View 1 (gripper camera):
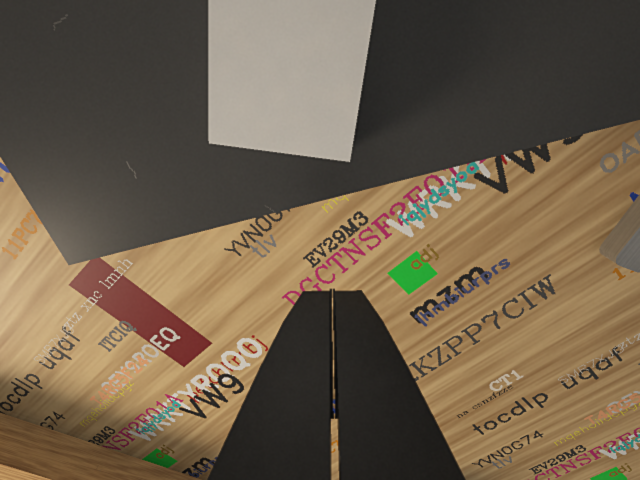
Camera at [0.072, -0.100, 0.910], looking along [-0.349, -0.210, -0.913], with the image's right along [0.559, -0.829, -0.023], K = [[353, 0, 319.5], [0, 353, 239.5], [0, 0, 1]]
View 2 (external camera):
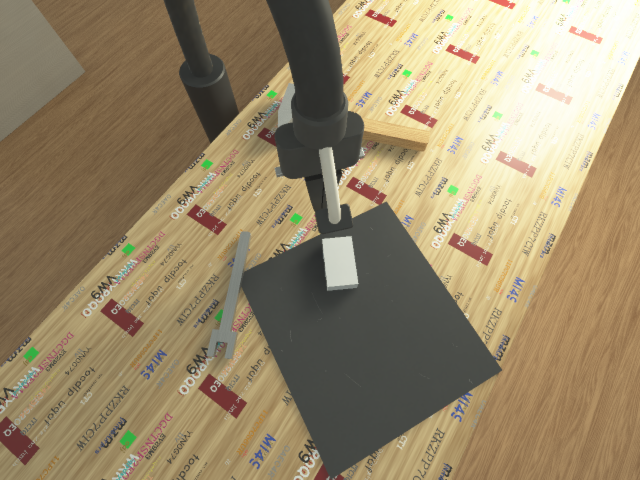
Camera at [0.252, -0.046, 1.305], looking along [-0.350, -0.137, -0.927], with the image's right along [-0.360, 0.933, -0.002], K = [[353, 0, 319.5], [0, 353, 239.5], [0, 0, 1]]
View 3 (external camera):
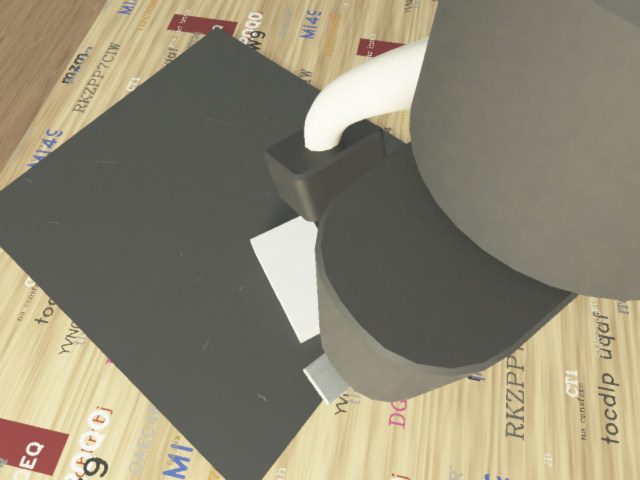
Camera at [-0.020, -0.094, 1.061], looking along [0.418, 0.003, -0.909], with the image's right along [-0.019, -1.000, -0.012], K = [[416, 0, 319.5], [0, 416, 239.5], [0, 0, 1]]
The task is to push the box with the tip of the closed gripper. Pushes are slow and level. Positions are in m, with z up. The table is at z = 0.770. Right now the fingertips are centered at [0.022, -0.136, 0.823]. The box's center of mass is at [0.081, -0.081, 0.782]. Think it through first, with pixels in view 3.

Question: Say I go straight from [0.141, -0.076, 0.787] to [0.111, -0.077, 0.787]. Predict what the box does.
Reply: Center of mass: [304, 276]
Path: [296, 199] to [298, 234]
Looking along the push, its line passes 0.003 m right of the center of mass.
That leaves almost no lever to turn it.
Answer: It slides along with almost no turn.
